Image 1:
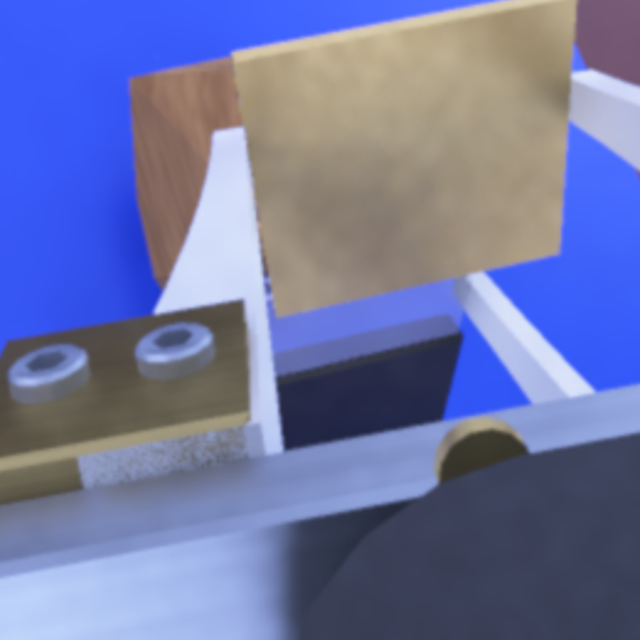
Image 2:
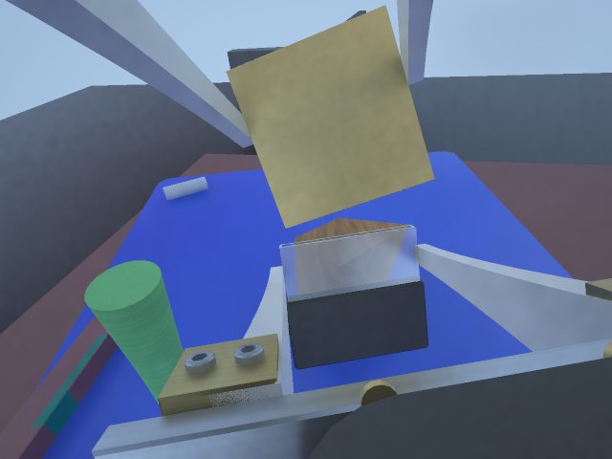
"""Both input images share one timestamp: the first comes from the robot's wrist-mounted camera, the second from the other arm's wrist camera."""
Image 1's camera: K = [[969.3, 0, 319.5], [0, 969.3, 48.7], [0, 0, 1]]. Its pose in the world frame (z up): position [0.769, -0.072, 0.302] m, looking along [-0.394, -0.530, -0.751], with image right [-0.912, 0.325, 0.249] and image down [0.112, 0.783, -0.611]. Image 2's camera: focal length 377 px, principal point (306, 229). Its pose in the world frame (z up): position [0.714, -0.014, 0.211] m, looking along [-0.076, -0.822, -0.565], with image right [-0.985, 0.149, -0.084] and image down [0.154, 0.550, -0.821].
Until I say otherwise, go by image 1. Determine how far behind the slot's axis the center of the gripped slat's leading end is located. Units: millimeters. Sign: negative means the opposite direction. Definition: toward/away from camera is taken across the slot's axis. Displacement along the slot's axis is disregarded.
-17.8

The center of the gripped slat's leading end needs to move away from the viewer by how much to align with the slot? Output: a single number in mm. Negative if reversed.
17.8

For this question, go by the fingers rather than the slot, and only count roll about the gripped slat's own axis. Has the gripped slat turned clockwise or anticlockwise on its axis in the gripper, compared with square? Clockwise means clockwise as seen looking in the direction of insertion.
Anticlockwise

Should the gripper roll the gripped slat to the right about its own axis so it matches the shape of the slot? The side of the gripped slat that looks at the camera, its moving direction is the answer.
Yes

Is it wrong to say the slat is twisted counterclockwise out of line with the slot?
Yes

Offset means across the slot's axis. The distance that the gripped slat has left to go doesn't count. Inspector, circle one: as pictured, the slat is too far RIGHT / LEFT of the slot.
Right

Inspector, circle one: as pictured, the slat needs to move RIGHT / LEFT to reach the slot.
Left

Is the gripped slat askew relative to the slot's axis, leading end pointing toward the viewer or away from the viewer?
Away

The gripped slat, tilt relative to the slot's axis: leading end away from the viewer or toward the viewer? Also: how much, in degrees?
Away, 6°

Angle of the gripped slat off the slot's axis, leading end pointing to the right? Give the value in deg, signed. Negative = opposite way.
10

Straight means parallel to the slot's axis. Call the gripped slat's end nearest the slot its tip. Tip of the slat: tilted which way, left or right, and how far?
10° to the right
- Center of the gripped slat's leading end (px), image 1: (418, 280)
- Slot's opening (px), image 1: (354, 270)
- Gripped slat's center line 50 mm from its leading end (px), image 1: (408, 67)
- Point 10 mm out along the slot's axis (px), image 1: (360, 234)
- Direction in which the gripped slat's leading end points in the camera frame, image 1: [0.09, 0.83, 0.55]
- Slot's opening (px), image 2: (347, 235)
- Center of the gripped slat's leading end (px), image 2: (357, 204)
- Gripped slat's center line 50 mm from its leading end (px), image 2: (311, 66)
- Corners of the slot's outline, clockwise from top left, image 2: (282, 244), (409, 225), (412, 227), (282, 246)
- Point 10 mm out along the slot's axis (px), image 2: (344, 213)
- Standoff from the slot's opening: 16.7 mm
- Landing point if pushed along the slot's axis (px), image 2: (362, 248)
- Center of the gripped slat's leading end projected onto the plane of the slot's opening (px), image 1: (405, 342)

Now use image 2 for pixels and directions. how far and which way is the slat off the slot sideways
5.4 mm right

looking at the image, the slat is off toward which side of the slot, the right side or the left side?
the right side

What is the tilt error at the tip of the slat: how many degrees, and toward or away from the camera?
2° away from the camera
